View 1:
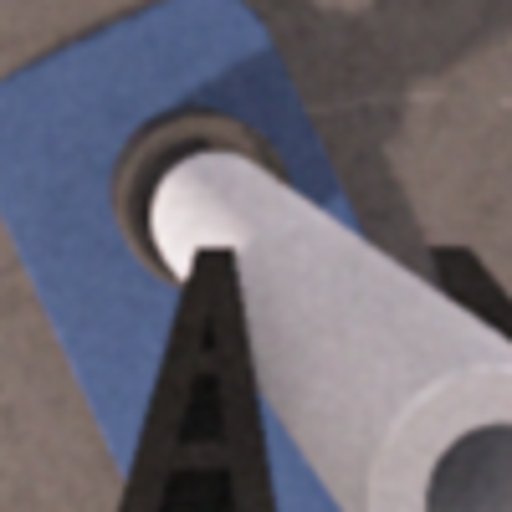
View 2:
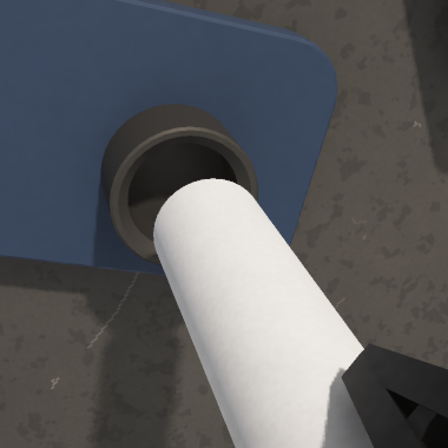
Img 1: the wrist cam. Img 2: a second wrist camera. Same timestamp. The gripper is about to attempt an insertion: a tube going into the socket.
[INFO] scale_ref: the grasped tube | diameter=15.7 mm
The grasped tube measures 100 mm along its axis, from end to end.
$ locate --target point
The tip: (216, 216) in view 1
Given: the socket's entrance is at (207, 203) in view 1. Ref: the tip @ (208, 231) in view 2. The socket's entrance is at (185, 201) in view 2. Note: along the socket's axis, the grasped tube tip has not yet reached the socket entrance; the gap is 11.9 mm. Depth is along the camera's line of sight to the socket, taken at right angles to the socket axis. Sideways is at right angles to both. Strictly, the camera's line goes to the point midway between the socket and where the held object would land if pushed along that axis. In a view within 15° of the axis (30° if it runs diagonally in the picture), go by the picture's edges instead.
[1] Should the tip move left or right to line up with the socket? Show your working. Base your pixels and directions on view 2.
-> Tip at (208, 231), socket at (185, 201)
Gap along the axis ≈ 11.9 mm
Pushed straight in, it lands at (190, 198)
Its miss has a component of 5.5 px right
Scale that way ≈ 6.53 px/mm
Offset = 5.5 / 6.53 = 0.8 mm
Final answer: left

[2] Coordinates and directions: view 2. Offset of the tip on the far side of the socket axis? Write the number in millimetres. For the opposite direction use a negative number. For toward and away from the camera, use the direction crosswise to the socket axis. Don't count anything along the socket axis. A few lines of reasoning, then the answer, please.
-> View 2: tip at (208, 231), socket at (185, 201)
View 1: tip at (216, 216), socket at (207, 203)
Let g be the gap along the axis, d the offset away from view 2's camera, and s the offset to the right in view 2
s ≈ 0.8 mm
In view 2 it looks 5.2 mm out along the axis: 0.44 g + 0.9 d - 0.01 s = 5.2
In view 1 it looks 0.3 mm across the axis (down is positive): -0.95 d + 0.32 s = 0.3
Solving: g = 11.9 mm, d = 0.0 mm
Final answer: 0.0

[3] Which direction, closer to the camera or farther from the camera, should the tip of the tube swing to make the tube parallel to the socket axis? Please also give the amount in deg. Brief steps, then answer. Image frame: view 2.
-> If it were straight, the tube would be seen about 29° from end-on
It's seen about 28° from end-on
Its tail end leans 29 - 28 = 1° closer to the camera, so its tip points farther from the camera
Final answer: 1° closer

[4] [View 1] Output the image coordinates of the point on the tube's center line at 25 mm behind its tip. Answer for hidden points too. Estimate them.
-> (255, 255)

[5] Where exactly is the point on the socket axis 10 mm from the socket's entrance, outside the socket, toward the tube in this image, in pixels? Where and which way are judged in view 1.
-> (220, 216)

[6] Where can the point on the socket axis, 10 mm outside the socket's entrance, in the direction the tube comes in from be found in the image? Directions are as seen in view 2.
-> (200, 228)

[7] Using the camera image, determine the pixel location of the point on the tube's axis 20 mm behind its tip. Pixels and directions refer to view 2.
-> (247, 301)

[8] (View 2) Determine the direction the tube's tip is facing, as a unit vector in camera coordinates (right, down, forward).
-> [-0.24, -0.47, 0.85]

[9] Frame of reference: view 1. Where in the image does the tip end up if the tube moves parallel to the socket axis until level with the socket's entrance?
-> (201, 201)

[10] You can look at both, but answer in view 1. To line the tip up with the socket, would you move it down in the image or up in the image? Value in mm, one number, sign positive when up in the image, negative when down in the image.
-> -0.3
